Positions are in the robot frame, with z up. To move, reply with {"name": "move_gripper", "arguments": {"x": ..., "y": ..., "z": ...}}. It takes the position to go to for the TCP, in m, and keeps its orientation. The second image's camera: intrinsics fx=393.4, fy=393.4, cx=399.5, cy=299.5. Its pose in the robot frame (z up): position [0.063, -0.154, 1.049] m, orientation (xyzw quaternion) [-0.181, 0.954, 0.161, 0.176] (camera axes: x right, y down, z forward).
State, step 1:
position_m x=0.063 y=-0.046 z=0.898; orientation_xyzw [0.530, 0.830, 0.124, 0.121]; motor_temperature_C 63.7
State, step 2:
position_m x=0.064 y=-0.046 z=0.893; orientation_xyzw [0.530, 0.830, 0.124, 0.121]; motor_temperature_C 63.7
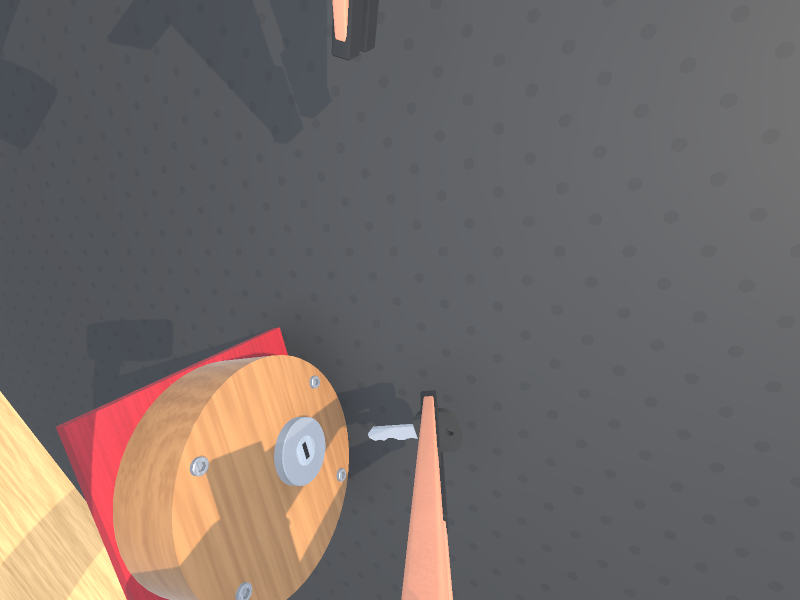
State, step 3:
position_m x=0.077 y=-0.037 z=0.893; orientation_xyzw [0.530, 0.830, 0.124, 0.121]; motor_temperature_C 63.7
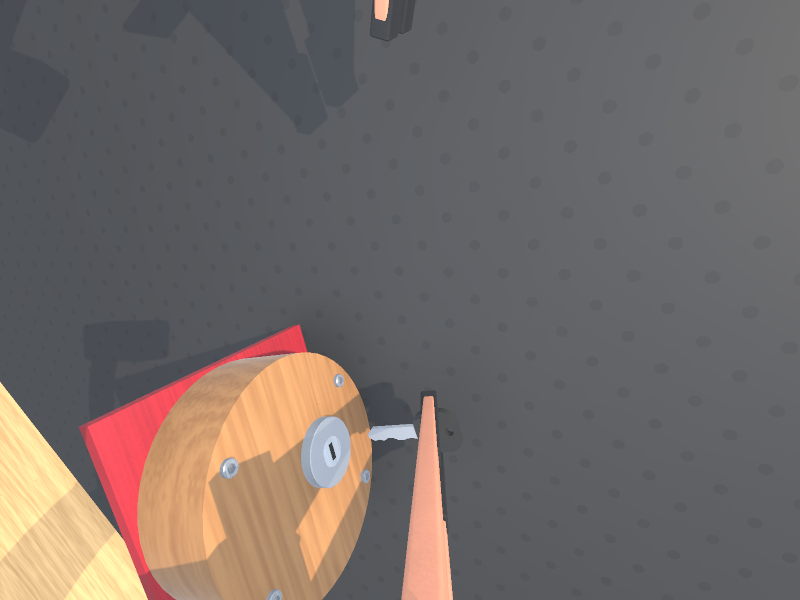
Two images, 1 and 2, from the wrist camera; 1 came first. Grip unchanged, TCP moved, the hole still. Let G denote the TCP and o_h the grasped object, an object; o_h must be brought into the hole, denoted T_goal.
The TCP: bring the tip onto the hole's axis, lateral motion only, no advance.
{"name": "move_gripper", "arguments": {"x": 0.080, "y": -0.041, "z": 0.915}}
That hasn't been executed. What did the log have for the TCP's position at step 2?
x=0.064 y=-0.046 z=0.893
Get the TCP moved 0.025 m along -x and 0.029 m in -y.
{"name": "move_gripper", "arguments": {"x": 0.052, "y": -0.066, "z": 0.893}}
